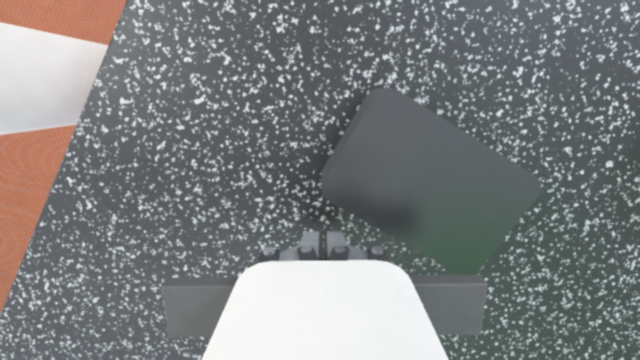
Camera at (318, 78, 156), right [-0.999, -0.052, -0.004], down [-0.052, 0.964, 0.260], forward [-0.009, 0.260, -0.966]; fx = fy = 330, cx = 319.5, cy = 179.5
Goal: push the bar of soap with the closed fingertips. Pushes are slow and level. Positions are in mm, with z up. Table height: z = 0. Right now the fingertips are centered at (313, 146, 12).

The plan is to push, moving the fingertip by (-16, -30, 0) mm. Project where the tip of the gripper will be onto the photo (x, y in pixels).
(361, 182)

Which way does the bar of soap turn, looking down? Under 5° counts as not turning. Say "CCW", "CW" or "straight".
CW
